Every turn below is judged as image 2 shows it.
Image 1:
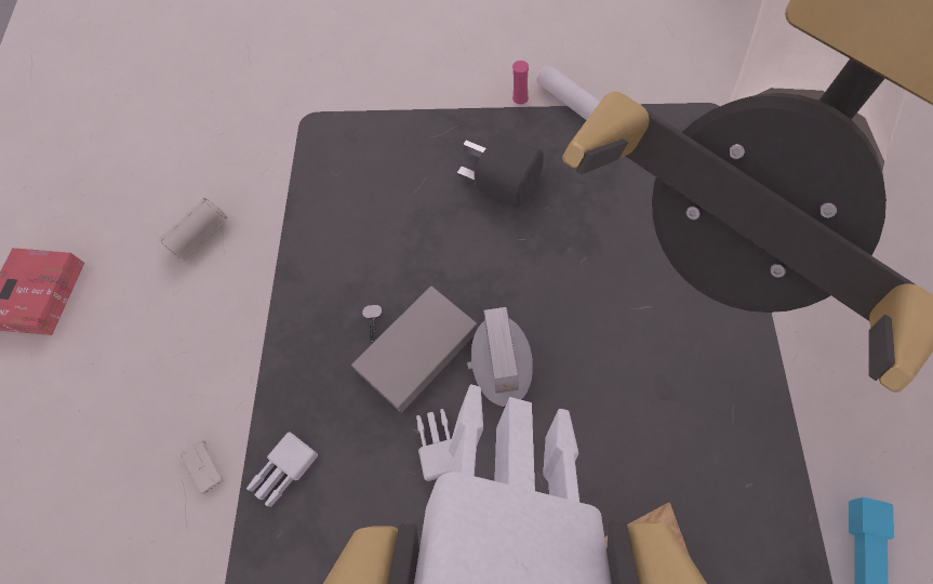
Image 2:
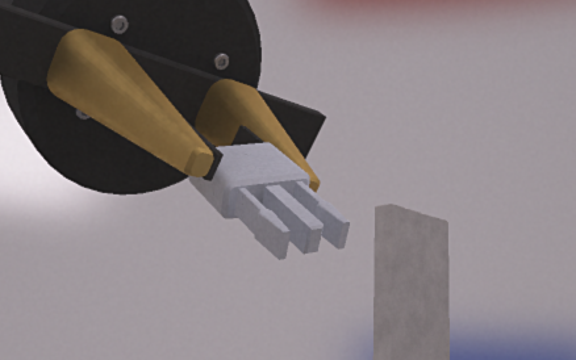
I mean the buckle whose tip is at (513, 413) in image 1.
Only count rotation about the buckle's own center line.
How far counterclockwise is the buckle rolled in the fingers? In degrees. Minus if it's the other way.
+19
